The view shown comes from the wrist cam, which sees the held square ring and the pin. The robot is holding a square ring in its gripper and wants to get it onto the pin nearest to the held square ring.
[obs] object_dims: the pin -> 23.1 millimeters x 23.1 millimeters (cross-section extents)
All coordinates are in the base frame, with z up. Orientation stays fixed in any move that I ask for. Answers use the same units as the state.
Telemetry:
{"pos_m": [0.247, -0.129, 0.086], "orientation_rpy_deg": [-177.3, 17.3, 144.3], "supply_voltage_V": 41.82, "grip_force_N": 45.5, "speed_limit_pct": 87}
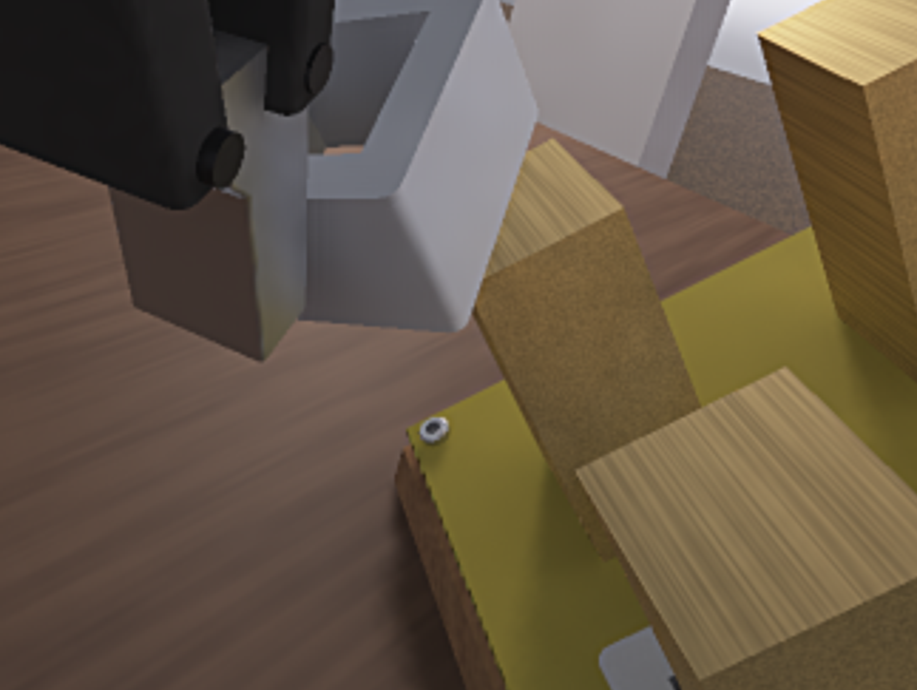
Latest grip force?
45.5 N

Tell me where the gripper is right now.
[0.247, -0.129, 0.086]

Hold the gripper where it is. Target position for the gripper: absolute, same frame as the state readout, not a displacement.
[0.247, -0.129, 0.086]
